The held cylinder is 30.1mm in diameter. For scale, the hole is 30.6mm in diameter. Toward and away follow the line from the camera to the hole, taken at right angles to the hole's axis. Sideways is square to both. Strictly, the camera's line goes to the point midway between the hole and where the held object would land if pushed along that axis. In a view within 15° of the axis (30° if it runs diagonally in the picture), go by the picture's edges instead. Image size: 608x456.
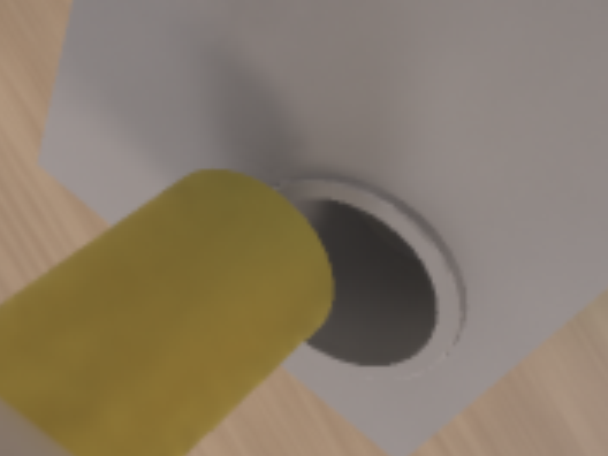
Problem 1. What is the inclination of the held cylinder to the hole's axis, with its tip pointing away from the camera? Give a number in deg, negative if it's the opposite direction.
-1
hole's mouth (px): [336, 284]
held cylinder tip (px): [239, 258]
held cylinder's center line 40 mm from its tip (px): [55, 408]
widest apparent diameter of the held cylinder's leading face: 203 px
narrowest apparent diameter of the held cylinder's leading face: 136 px
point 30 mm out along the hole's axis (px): [225, 388]

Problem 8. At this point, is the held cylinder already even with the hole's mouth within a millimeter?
no
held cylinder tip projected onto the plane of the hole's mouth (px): [287, 218]
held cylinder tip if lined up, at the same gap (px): [290, 327]
